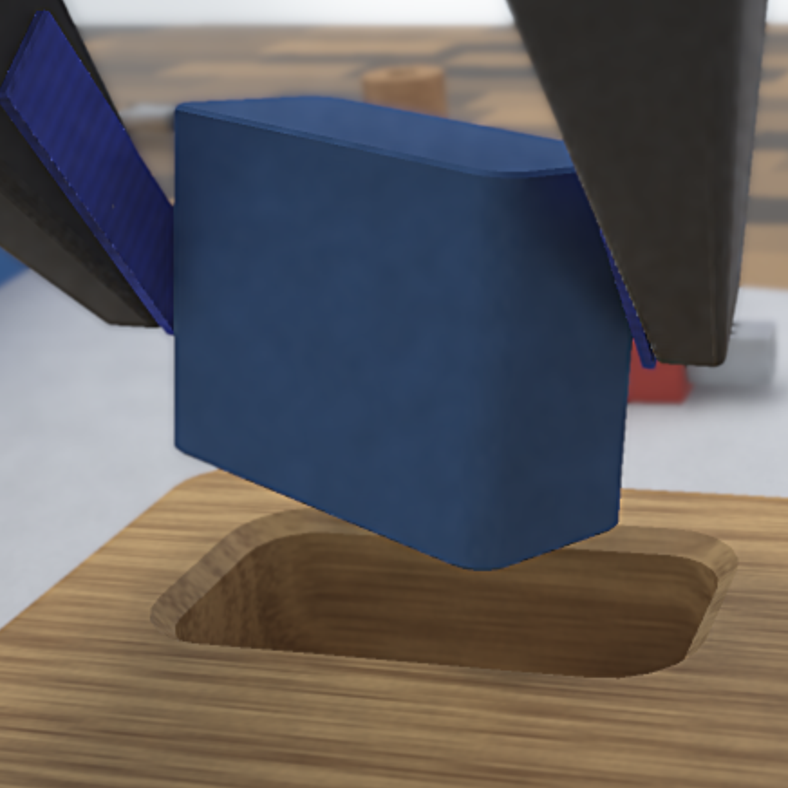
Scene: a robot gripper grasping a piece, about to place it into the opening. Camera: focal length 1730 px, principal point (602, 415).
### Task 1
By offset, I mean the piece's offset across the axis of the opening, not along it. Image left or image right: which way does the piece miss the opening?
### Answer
Image left
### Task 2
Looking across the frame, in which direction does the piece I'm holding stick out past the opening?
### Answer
To the left.
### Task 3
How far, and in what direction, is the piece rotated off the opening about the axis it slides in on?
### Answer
25 degrees clockwise
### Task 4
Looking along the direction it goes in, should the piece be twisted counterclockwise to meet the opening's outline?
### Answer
Yes.
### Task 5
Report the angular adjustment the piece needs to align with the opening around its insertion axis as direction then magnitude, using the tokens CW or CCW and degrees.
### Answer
CCW 25
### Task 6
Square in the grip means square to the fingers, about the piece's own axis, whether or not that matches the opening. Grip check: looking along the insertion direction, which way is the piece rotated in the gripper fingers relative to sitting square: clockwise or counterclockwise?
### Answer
Clockwise
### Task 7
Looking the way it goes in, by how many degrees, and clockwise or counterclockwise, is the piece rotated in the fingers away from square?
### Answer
It's rotated 25° clockwise away from square.
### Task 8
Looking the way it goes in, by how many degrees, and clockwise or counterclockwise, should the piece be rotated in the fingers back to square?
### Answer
It should be rotated 25° counterclockwise back to square.
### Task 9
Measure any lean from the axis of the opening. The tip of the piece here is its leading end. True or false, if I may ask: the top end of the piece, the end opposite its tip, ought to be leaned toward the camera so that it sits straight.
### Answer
True
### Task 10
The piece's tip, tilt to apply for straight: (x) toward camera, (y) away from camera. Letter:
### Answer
y
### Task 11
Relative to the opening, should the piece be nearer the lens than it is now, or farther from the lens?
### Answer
Nearer
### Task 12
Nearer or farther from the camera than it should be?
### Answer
farther
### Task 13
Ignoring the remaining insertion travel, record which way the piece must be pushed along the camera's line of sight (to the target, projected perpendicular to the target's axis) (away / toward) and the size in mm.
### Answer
Toward, 1 mm
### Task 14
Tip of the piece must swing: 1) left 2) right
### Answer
2
